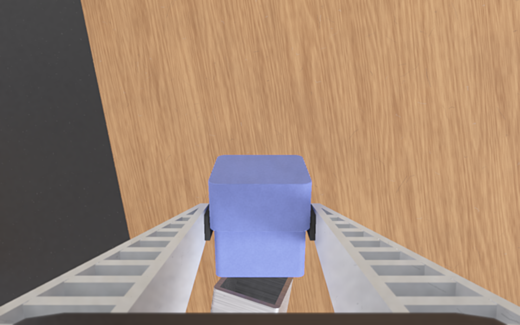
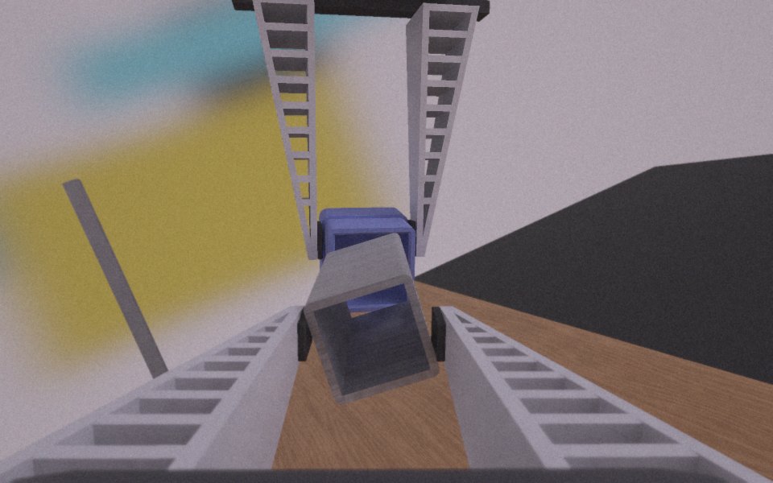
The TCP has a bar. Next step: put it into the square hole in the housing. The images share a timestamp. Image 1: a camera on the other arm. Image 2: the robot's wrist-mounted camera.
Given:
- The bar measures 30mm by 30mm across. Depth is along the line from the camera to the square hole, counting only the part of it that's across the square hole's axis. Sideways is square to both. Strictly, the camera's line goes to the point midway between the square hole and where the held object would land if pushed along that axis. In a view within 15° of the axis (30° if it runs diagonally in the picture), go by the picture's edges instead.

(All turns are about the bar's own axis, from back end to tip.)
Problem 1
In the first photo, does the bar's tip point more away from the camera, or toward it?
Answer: Toward
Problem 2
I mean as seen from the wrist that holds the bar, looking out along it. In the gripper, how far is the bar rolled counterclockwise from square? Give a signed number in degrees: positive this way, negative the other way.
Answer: 17.7
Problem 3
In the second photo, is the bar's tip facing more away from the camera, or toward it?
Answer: Away
